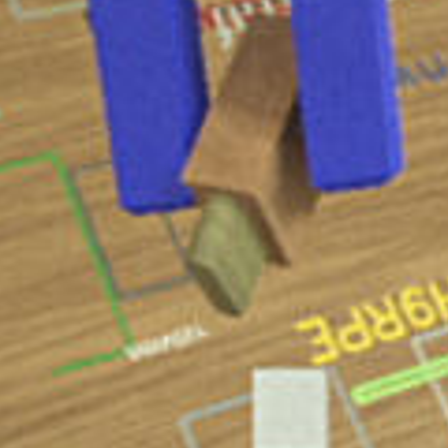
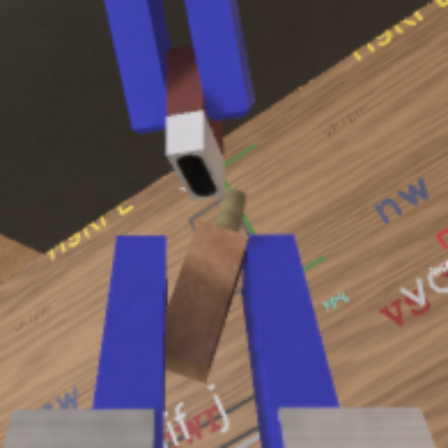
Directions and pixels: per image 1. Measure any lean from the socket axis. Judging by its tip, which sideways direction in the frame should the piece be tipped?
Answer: Right
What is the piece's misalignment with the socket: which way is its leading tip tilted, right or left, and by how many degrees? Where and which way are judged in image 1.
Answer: Left, 20 degrees
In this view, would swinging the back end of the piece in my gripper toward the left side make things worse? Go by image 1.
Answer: No
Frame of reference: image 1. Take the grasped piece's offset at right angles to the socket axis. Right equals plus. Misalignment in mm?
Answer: -10 mm
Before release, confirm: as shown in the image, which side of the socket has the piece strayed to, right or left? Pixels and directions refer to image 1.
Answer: Left
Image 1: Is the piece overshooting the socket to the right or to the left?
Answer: left
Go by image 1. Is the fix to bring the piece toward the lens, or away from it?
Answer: Away from the lens, 6 mm.
